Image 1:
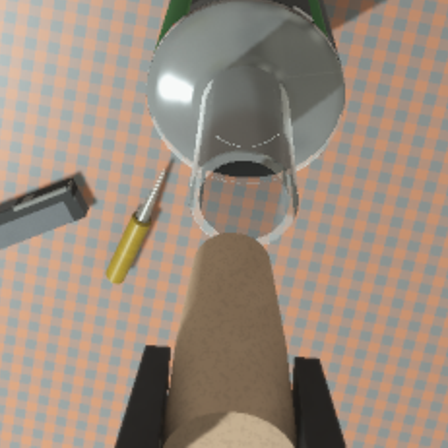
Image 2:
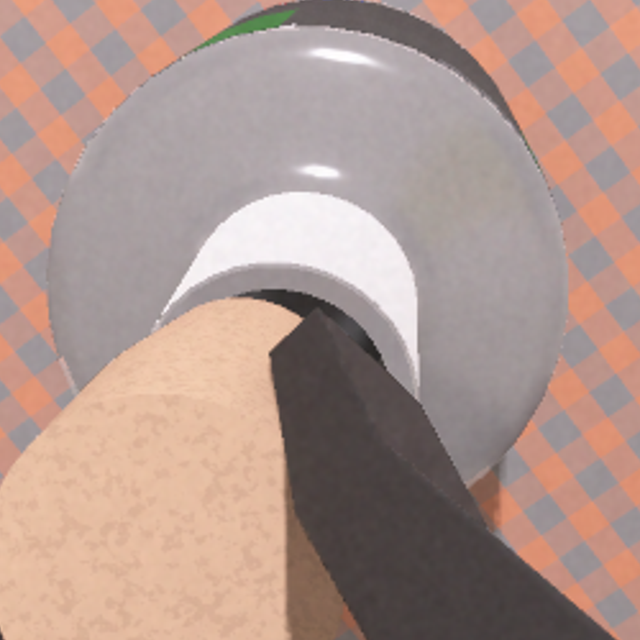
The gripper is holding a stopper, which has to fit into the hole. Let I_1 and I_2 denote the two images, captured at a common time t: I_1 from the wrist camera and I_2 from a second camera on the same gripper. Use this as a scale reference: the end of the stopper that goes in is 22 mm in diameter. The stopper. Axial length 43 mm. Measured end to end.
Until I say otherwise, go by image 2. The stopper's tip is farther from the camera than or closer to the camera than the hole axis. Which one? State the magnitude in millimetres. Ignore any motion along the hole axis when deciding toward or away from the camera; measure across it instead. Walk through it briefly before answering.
Image 2: leading end at (241, 397), hole at (275, 403)
Image 1: leading end at (231, 266), hole at (243, 200)
Let g be the gap along the axis, d the offset away from image 2's camera, and s the offset to the right in image 2
s ≈ -3.1 mm
In image 2 it looks 0.3 mm out along the axis: 0.27 g + 0.96 d + 0.03 s = 0.3
In image 1 it looks 13.4 mm out along the axis: 0.6 g - 0.35 d - 0.72 s = 13.4
Solving: g = 16.2 mm, d = -4.1 mm
Final answer: 4.1 mm closer
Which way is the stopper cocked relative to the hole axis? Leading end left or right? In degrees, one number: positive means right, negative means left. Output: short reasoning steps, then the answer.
Leading end at (241, 397)
30 mm back along its center line: (192, 508)
If it were straight, that would be at (203, 509)
The difference has a component of 11.3 px left
At about 14.26 px/mm, that's 11.3 / 14.26 = 0.8 mm
Its back end leans asin(0.8 / 30) = 2° that way, so its leading end points right
Final answer: +2
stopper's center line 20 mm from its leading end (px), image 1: (230, 345)
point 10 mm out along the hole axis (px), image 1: (243, 229)
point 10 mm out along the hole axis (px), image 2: (267, 432)
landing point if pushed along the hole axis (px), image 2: (256, 353)
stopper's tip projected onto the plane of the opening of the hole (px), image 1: (233, 216)
